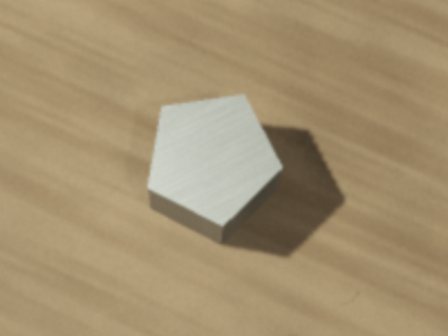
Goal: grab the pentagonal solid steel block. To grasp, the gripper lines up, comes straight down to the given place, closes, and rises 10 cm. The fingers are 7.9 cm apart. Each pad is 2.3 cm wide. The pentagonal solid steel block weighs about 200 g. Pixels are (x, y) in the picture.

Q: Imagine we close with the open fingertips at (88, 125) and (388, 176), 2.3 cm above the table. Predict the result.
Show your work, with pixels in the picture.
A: Way in: clear.
The fingers overlap it by 1.0 cm from their tips.
Width at the pads: 3.2 cm
Once gripped, the pads press on it head-on.
Weight: about 200 g
Center of mass: (211, 168), 0.5 cm horizontally from the middle of where it's gripped
The pads can hold that.
Answer: It's held firmly, and lifts cleanly.
